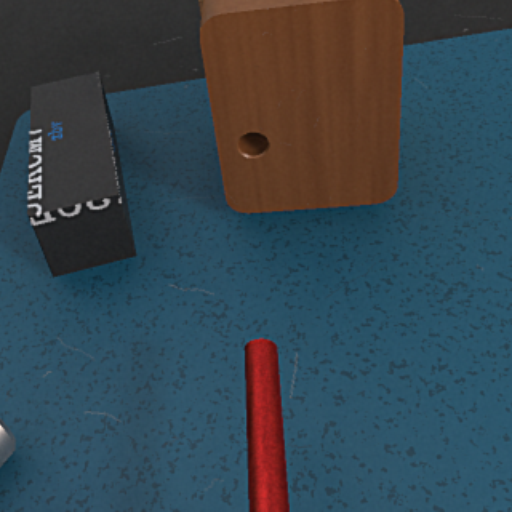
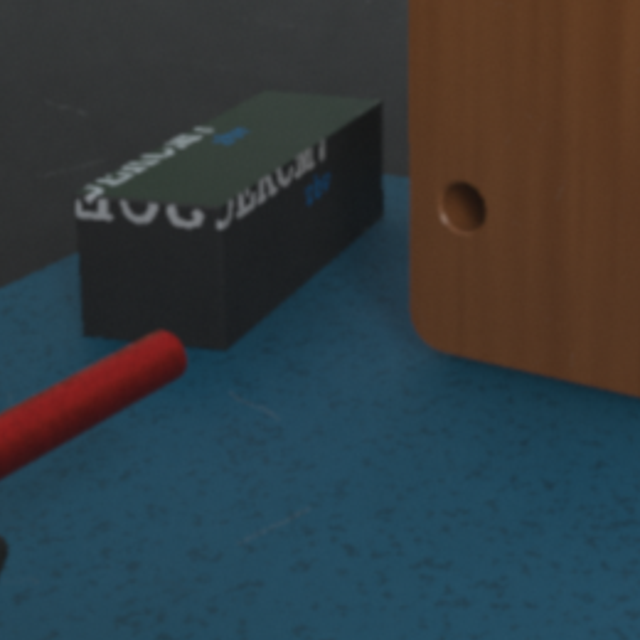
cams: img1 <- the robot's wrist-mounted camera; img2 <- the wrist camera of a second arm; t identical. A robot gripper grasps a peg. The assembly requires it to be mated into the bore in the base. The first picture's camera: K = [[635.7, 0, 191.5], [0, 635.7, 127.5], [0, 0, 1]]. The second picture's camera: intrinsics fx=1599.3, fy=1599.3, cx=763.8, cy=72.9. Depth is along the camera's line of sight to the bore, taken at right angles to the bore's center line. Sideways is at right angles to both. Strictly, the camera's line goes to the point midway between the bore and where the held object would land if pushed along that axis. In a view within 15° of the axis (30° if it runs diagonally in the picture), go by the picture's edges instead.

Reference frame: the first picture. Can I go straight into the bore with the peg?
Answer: Yes. It's lined up and straight, so push it straight in.
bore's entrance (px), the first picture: (253, 145)
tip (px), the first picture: (260, 348)
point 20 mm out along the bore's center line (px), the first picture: (254, 191)
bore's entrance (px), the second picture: (462, 208)
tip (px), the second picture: (165, 355)
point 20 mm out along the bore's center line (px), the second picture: (389, 244)
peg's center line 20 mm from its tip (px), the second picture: (41, 424)
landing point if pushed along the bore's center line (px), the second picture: (463, 208)
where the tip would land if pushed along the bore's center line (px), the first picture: (254, 145)
